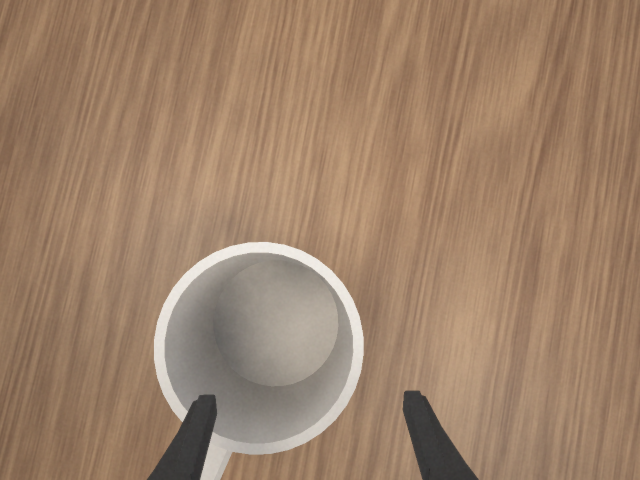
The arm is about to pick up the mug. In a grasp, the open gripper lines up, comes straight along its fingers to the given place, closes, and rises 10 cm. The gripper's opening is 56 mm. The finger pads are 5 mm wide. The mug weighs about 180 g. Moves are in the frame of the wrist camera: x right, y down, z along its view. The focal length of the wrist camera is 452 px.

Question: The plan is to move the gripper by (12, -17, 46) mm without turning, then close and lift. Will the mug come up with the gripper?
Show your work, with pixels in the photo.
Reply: Open fingertips: (273, 320) and (412, 317)
Their height above the table: 52 mm
Way in: clear.
The fingers overlap it by 33 mm from their tips.
Width at the pads: 5 mm
Once gripped, the pads press on it about 10° from head-on.
Weight: about 180 g
Center of mass: (265, 343)
The pads can hold that.
Answer: Yes

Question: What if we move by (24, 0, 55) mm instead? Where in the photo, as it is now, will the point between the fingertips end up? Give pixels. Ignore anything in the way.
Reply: (370, 355)

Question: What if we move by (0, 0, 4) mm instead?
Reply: (310, 397)
